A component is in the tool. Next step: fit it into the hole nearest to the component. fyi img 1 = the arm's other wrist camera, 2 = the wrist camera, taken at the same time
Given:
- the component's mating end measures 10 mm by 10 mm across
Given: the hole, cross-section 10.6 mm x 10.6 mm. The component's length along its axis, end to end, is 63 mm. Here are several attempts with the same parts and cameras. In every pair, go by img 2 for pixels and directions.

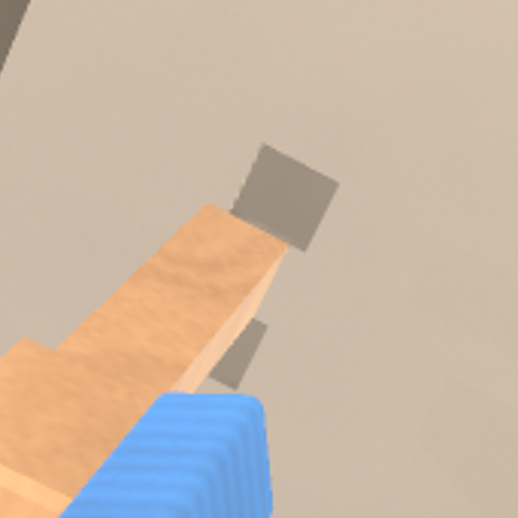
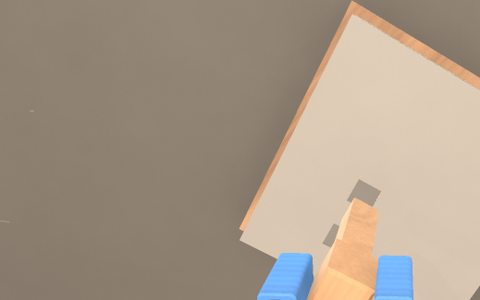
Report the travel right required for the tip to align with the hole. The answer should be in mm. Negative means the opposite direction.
0
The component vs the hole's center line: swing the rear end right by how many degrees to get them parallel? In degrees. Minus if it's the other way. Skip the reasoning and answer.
0
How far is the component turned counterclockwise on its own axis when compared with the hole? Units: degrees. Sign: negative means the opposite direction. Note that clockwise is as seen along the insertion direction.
0
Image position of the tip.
[360, 214]
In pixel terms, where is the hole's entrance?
[364, 196]

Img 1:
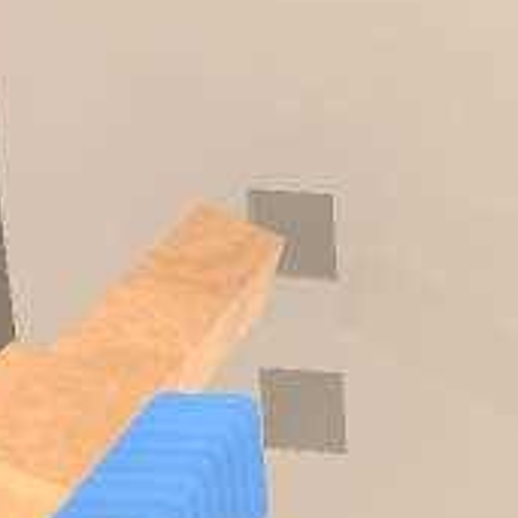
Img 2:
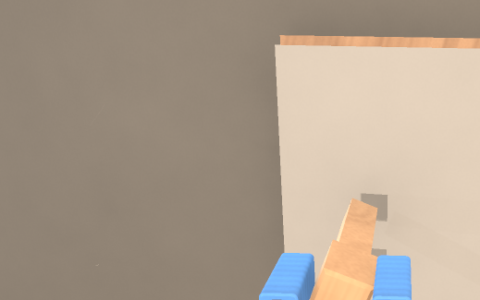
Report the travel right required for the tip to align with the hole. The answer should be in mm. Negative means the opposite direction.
+4
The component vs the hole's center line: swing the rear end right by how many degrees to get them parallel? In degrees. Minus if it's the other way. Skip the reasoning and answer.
-7
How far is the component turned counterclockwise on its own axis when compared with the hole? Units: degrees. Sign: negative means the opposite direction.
-22
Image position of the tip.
[360, 214]
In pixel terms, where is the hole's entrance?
[373, 207]
